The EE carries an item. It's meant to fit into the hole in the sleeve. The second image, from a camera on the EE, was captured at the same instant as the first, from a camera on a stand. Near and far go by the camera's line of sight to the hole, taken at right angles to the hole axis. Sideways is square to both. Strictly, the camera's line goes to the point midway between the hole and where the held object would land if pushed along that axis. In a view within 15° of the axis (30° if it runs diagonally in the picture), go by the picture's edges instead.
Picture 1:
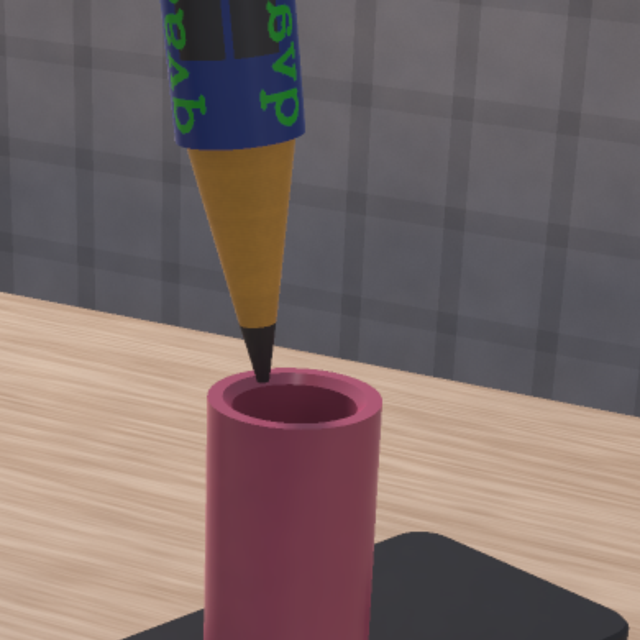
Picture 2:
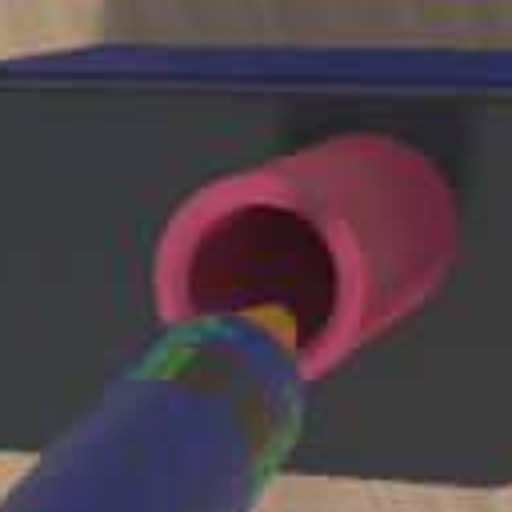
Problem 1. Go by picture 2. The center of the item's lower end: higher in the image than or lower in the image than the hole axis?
lower
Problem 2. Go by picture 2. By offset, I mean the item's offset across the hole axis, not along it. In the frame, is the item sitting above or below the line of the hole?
Below
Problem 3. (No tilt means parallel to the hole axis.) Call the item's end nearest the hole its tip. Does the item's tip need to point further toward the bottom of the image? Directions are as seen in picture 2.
Yes
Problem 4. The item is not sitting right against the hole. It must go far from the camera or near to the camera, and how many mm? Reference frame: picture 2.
Far from the camera, by 2 mm.
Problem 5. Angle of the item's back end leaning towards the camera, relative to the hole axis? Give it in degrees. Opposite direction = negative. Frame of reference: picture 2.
0
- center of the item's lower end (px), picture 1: (263, 381)
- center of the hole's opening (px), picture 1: (294, 397)
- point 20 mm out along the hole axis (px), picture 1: (300, 256)
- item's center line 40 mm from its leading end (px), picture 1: (235, 83)
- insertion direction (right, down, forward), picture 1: [-0.04, 0.89, 0.46]
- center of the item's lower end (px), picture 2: (287, 308)
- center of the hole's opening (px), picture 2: (258, 283)
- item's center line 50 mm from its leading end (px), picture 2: (176, 449)
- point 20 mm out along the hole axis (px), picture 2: (205, 312)
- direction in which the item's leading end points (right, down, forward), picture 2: [0.28, -0.27, 0.92]
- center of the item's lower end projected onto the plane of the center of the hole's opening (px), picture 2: (294, 304)
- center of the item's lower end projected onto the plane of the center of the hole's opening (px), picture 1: (262, 399)
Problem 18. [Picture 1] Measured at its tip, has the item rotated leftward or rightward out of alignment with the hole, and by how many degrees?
Rightward, 7°
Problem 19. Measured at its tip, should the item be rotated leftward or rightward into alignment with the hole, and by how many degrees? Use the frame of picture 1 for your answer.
Leftward, 7°
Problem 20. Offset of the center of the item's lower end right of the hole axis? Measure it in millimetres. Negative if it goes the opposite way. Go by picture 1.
-4
